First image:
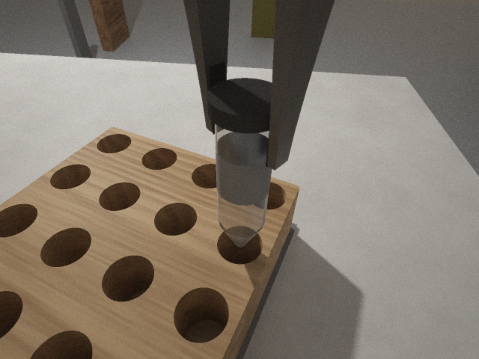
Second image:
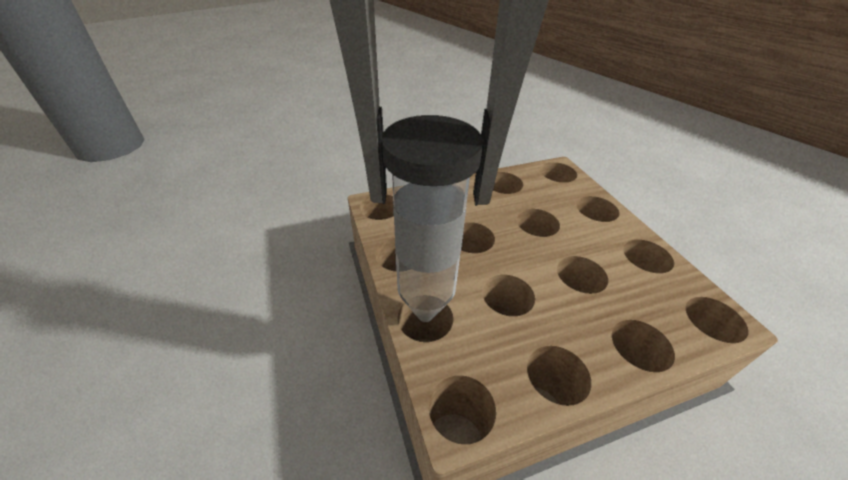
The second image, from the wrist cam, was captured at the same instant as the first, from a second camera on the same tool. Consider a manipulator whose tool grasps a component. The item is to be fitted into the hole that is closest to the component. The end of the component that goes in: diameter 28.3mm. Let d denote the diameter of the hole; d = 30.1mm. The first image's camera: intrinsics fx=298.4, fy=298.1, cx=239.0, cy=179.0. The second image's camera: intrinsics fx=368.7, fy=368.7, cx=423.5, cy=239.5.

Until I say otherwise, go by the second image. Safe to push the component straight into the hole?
Yes. It's lined up and straight, so push it straight in.
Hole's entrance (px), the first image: (239, 244)
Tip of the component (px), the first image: (240, 242)
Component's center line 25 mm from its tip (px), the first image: (241, 218)
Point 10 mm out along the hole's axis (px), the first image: (240, 234)
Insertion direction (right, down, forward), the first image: [-0.02, 0.73, 0.68]
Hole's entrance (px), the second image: (425, 317)
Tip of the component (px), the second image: (425, 316)
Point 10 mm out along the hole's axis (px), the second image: (425, 306)
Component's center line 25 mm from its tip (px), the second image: (426, 286)
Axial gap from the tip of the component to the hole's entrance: 0.0014 m
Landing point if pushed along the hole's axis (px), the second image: (425, 317)
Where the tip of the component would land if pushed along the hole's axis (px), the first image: (240, 244)
